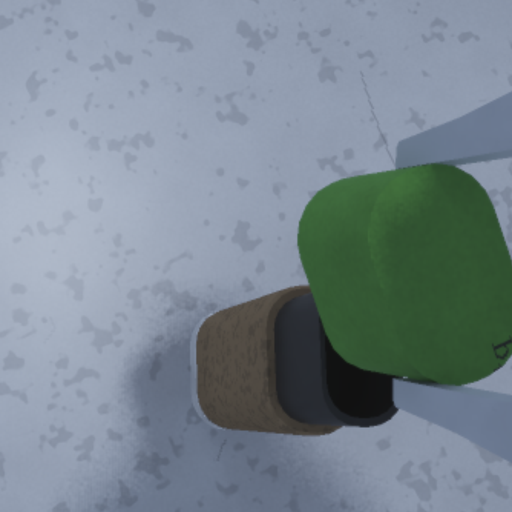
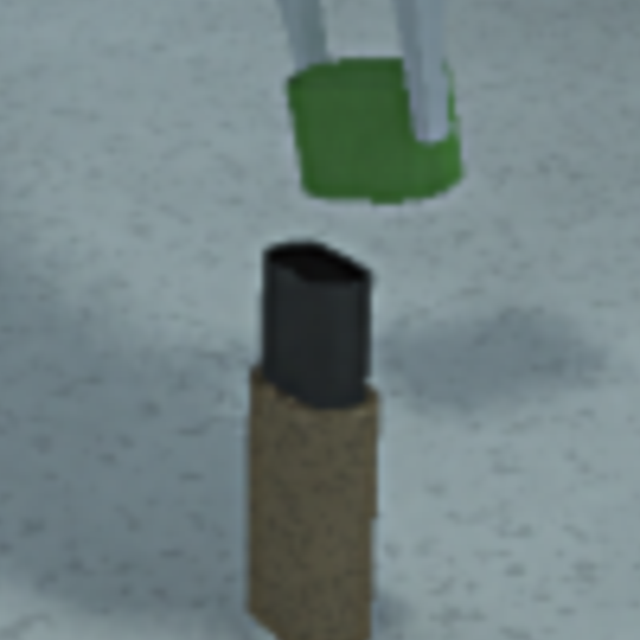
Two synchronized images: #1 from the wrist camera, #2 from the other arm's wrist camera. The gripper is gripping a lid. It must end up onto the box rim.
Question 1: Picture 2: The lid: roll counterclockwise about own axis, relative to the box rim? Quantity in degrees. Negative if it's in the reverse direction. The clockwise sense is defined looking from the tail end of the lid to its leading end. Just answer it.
+21
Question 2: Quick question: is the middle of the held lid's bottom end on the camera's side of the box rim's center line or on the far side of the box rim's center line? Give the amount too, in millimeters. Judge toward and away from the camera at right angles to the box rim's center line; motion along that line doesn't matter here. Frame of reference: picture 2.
camera's side, 4.9 mm
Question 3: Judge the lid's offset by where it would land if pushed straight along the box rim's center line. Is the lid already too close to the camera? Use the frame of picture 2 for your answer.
Yes
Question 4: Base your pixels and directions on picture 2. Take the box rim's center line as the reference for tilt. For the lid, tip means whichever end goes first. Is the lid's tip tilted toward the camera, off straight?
Yes.
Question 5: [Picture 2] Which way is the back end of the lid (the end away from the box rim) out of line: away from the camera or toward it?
Away from the camera
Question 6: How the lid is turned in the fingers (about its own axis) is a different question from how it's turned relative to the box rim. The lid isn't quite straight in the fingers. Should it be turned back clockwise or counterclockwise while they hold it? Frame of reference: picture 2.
It should be turned back clockwise, 21 degrees.
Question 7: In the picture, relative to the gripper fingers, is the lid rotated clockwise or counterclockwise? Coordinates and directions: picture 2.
It's rotated counterclockwise.
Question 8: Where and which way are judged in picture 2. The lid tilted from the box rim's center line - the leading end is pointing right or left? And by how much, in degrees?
right, 10 degrees
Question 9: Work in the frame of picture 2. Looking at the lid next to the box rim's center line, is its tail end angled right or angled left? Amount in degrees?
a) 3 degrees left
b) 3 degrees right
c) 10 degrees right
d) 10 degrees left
d
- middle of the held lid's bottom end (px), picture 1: (367, 273)
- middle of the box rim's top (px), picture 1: (361, 353)
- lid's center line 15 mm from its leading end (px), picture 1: (432, 274)
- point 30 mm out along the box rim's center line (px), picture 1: (459, 341)
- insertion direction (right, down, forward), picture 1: [-0.10, 0.14, 0.98]
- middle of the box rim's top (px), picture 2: (316, 263)
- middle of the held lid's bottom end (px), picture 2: (382, 183)
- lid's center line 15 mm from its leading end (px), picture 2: (368, 92)
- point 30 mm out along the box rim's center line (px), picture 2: (320, 88)
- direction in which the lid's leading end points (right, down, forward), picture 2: [0.16, 0.92, 0.35]
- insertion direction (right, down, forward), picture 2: [-0.02, 0.92, 0.38]
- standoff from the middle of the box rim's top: 16.1 mm
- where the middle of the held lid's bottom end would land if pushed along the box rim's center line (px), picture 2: (379, 277)
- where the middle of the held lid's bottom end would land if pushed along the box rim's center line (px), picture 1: (324, 286)
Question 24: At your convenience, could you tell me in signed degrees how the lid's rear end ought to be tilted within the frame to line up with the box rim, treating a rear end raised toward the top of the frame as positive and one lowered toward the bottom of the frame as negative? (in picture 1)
+9°
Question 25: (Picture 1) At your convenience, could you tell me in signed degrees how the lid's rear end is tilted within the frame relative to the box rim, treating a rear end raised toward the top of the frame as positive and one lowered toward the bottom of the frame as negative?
-9°
